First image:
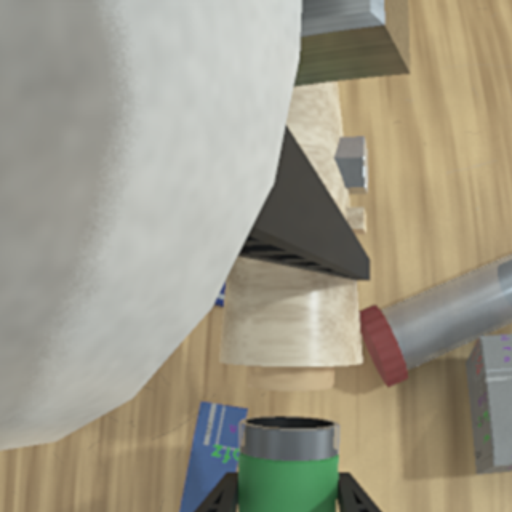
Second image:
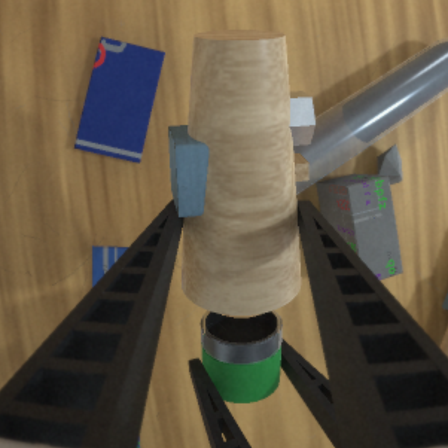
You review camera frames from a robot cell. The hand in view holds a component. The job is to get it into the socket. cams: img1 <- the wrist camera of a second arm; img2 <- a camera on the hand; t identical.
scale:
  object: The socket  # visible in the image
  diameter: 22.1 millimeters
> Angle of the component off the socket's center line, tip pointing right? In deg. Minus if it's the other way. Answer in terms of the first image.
1.2
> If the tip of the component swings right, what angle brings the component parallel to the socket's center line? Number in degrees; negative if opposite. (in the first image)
-1.2
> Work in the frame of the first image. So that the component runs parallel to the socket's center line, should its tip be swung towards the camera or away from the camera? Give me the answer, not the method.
Towards
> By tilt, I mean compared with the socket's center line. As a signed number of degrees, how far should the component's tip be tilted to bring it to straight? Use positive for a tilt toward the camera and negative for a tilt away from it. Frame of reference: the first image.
+1.6°
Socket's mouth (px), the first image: (289, 422)
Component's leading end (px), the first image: (290, 386)
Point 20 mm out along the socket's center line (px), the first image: (292, 341)
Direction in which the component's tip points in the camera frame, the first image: [-0.01, 0.99, 0.10]
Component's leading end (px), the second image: (241, 297)
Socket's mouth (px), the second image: (241, 321)
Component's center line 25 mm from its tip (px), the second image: (240, 223)
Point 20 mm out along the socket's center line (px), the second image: (241, 265)
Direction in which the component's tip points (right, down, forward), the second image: [0.00, 0.97, 0.25]
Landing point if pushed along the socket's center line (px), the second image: (241, 322)
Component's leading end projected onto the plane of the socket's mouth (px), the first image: (289, 422)
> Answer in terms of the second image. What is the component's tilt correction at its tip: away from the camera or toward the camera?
The tip needs 1.9° toward the camera.
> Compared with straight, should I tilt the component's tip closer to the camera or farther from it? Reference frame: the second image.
Closer to the camera.
